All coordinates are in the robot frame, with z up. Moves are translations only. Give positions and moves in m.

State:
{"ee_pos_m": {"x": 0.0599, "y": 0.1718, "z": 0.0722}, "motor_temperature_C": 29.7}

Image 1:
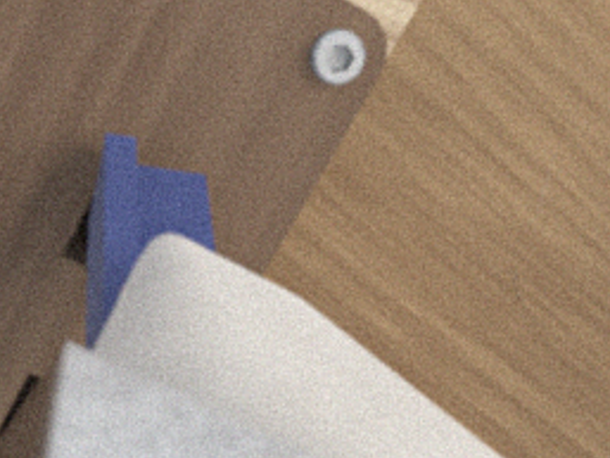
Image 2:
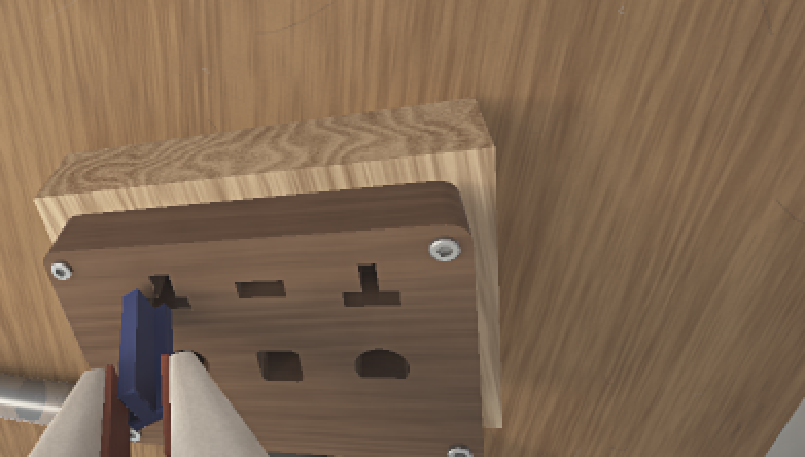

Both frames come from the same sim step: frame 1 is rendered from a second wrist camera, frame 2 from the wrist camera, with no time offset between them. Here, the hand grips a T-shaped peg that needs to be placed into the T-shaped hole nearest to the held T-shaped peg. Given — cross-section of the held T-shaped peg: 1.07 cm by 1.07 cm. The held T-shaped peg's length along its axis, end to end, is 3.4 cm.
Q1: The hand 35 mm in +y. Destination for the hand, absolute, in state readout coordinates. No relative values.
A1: {"x": 0.0599, "y": 0.2068, "z": 0.0722}
